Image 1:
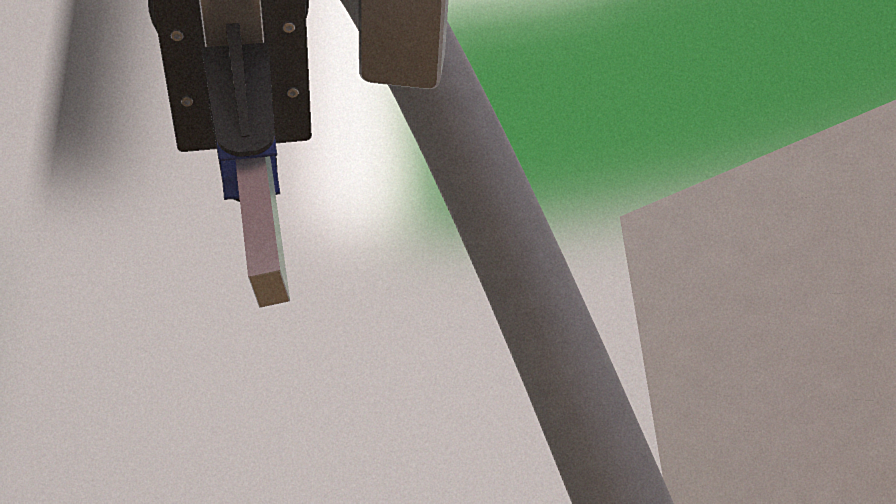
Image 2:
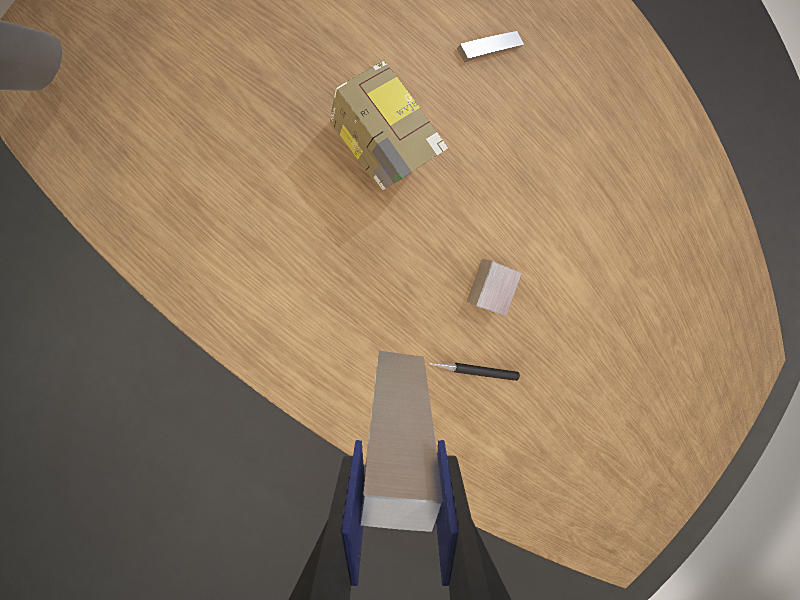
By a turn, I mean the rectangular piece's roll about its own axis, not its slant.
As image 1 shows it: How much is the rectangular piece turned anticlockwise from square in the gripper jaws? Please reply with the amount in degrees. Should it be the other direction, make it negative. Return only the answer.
9

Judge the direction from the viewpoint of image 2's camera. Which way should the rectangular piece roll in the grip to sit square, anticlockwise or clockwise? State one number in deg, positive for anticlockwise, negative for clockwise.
9

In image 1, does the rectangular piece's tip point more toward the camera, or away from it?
toward
